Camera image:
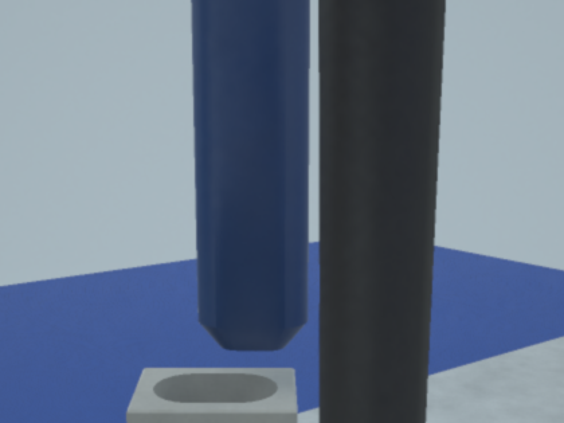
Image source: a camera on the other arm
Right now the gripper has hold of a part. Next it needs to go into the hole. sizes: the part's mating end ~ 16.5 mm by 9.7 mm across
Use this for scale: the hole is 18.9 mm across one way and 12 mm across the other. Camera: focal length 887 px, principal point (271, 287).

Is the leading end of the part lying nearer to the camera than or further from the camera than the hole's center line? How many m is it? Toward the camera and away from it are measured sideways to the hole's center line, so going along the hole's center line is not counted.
0.0009 m further
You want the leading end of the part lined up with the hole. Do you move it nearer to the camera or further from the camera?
Nearer
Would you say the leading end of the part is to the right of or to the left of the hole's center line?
Right
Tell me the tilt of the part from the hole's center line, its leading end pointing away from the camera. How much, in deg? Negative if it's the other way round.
-2
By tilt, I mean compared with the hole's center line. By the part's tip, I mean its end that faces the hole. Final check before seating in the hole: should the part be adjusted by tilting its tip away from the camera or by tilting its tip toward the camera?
It should be adjusted by tilting its tip 2° away from the camera.
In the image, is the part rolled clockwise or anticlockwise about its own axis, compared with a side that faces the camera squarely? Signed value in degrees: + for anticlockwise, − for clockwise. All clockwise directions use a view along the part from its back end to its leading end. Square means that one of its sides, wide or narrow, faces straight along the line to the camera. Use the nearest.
-4
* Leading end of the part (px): (253, 345)
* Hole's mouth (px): (215, 387)
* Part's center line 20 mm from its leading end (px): (252, 213)
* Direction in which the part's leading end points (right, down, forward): [0.00, 0.97, 0.22]
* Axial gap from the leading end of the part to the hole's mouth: 0.0063 m
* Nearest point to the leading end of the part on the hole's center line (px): (214, 347)
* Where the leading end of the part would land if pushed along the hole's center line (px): (253, 384)
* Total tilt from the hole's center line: 2°
